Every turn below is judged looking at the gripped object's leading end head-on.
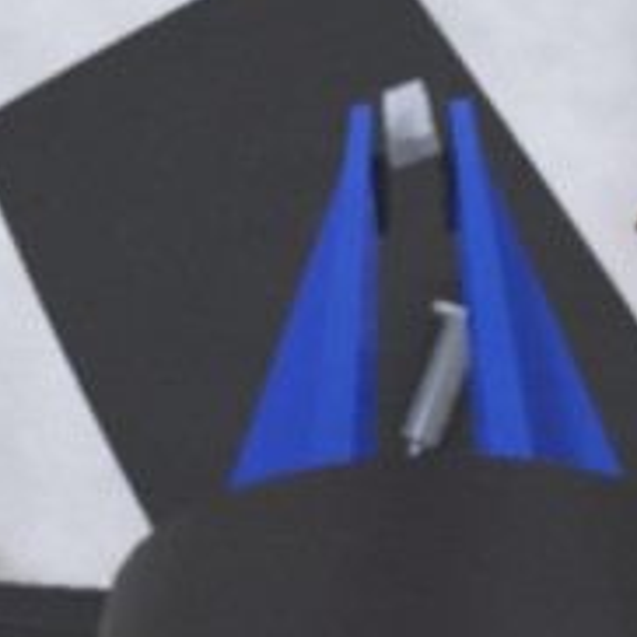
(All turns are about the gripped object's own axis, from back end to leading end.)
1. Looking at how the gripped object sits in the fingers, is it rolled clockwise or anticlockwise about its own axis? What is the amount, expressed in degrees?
clockwise, 18°
